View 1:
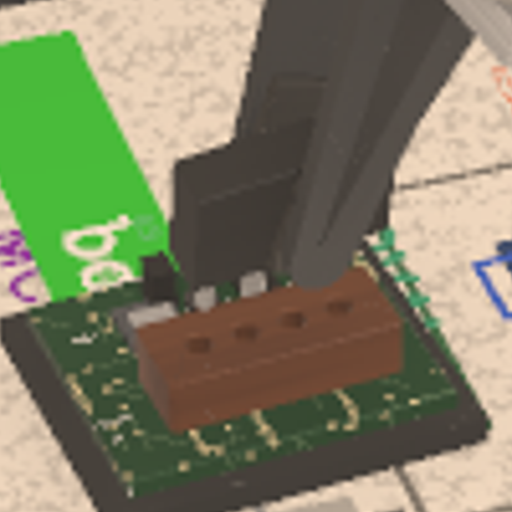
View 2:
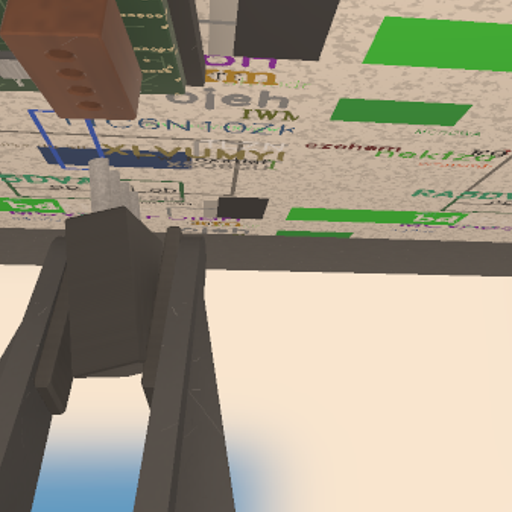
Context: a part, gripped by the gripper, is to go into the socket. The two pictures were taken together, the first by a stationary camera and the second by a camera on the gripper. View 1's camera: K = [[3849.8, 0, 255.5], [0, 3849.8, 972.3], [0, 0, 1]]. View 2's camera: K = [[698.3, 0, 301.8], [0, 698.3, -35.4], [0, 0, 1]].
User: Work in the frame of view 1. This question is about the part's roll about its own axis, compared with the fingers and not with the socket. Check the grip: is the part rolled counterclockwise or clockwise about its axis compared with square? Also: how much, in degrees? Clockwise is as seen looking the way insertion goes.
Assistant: 0°
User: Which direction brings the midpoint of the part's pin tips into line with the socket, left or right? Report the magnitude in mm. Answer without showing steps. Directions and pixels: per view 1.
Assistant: left, 1 mm
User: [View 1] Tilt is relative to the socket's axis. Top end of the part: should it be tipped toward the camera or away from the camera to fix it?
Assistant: away
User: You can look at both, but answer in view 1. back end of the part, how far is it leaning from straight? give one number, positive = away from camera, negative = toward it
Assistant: -12°
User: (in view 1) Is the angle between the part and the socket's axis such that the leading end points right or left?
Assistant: left
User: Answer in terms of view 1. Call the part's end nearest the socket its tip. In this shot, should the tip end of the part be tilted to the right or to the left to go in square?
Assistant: It should be tilted to the right.
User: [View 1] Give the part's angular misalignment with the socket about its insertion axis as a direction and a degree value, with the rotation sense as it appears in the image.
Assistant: anticlockwise 3 deg
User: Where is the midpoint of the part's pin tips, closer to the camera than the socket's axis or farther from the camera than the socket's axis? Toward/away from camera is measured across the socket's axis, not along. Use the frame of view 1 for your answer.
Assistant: closer
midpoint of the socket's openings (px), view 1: (269, 324)
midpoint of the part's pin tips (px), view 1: (274, 278)
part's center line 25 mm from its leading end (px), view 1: (284, 170)
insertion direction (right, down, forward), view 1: [0.01, 0.66, 0.75]
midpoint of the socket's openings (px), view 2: (76, 83)
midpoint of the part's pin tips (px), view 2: (115, 178)
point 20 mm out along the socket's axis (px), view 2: (55, 193)
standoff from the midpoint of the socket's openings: 17 mm
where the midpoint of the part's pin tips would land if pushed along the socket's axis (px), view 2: (128, 89)
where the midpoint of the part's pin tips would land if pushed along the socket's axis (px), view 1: (275, 362)
